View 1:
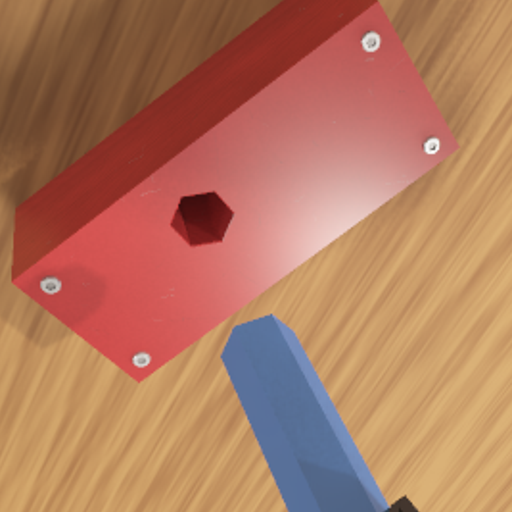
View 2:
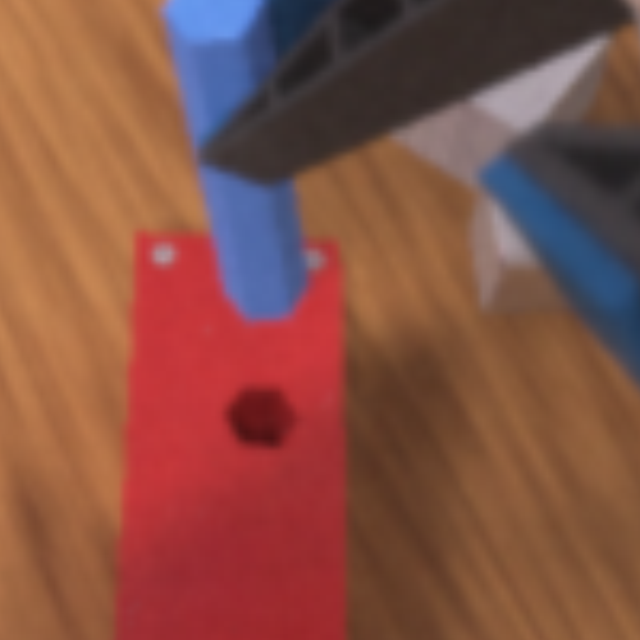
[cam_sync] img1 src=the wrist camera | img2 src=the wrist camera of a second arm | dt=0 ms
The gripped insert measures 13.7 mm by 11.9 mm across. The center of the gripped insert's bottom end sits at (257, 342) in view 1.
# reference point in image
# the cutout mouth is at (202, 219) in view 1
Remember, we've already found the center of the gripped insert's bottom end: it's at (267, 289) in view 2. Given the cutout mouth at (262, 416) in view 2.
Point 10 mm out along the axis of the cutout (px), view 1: (210, 242)
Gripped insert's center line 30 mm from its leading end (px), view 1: (320, 472)
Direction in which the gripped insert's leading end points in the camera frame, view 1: [-0.42, -0.65, 0.63]
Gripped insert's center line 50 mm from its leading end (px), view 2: (233, 103)
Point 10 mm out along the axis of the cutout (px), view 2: (266, 389)
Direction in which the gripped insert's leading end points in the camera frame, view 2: [0.22, 0.60, 0.77]
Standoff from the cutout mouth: 45 mm
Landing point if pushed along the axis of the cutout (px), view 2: (247, 421)
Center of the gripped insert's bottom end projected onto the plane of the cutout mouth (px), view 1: (214, 224)
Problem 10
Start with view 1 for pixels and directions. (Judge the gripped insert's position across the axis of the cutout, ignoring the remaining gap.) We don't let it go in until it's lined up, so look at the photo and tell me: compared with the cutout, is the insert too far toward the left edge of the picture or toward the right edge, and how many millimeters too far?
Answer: Toward the right edge, 2 mm
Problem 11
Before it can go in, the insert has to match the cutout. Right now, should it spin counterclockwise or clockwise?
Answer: clockwise
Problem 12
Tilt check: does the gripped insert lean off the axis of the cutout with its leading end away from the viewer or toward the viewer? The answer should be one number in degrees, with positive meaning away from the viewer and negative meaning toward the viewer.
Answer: -9
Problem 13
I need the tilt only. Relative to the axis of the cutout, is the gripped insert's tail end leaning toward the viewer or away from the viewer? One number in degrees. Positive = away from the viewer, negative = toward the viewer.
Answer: 9
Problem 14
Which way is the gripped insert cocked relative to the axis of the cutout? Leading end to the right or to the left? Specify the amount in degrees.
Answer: Left, 5°
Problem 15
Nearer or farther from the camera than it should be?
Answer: farther
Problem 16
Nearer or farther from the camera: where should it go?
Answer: nearer
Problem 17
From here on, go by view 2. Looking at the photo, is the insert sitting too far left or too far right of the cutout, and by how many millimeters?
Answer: Too far left, 2 mm
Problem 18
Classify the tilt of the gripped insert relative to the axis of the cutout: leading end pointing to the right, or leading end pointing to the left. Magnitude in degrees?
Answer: Right, 10°
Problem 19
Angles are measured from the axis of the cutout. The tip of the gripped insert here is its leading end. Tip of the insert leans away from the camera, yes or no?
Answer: Yes
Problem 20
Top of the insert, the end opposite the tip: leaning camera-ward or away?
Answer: Camera-ward
